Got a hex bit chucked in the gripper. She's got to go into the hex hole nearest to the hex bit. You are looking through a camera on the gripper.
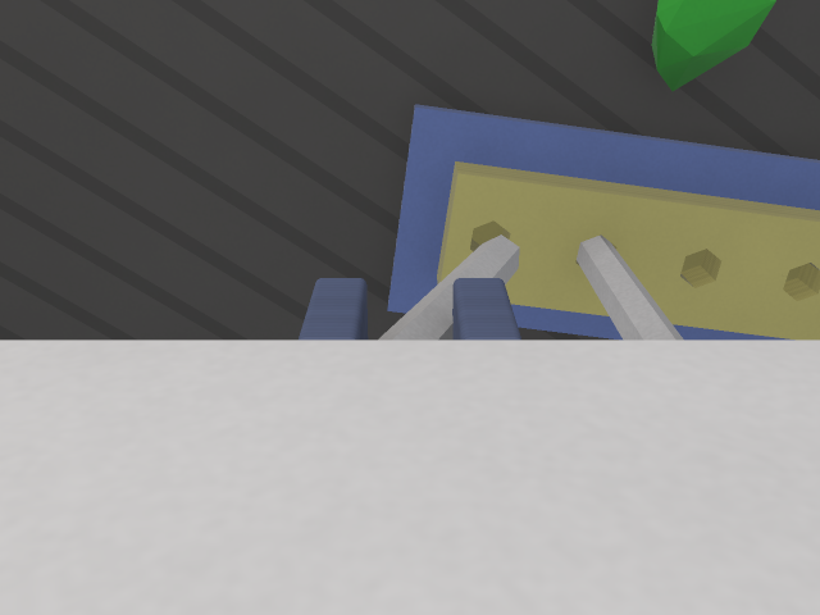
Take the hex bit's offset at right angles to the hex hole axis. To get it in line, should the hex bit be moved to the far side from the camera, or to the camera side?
To the far side from the camera, 2.9 mm.

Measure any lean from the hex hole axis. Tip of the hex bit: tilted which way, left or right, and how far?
16.6° to the right

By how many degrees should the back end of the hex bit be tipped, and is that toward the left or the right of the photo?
16.6°, toward the right.

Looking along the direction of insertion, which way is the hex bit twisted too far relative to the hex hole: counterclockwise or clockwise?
counterclockwise

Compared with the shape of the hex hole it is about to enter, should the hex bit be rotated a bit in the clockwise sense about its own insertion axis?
Yes

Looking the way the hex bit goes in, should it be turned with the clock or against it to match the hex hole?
With it

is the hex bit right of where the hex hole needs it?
yes

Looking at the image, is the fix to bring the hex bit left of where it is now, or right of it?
The fix is to bring it left.

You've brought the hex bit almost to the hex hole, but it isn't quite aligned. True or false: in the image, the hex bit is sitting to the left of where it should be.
False

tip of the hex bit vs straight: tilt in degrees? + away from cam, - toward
+10.6°
